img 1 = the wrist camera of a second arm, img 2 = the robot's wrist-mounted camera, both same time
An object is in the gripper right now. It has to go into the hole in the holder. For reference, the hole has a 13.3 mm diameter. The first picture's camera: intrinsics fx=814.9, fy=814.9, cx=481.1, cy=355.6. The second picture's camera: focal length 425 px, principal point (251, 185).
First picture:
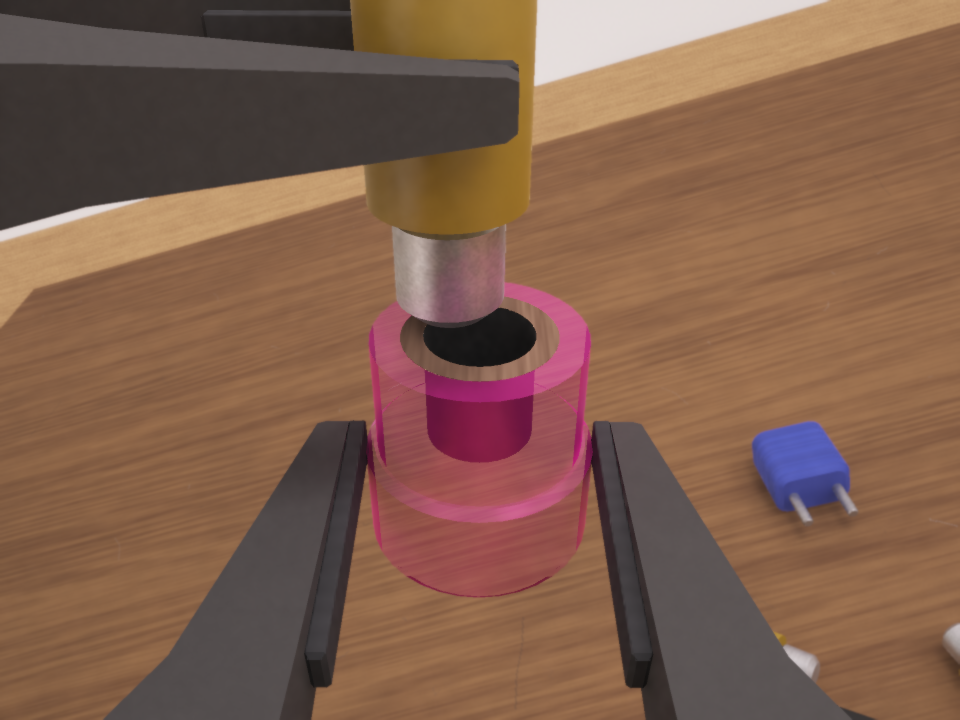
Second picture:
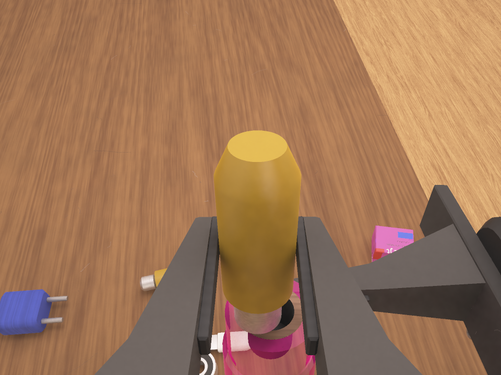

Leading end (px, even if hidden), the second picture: (257, 317)
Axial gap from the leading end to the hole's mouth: 1.4 mm
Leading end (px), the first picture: (450, 308)
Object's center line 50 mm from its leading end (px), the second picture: (257, 167)
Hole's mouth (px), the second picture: (270, 310)
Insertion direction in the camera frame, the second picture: [0.01, 0.80, 0.60]
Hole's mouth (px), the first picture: (479, 334)
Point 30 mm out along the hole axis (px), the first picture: (480, 72)
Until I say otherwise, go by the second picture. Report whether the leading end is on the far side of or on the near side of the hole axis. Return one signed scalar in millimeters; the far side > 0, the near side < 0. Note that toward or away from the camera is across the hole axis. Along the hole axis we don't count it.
-3.6
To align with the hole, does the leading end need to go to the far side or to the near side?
Far side
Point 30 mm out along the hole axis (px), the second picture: (272, 232)
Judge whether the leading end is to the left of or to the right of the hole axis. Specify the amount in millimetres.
Left, 3.5 mm
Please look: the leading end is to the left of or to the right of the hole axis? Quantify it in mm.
Left, 3.5 mm
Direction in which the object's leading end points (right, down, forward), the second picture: [0.01, 0.80, 0.60]
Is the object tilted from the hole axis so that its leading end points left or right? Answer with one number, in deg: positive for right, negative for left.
0
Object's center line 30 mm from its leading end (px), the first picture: (445, 47)
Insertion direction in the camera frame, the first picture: [0.00, 0.83, 0.56]
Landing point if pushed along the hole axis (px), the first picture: (450, 318)
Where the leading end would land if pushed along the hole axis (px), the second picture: (257, 320)
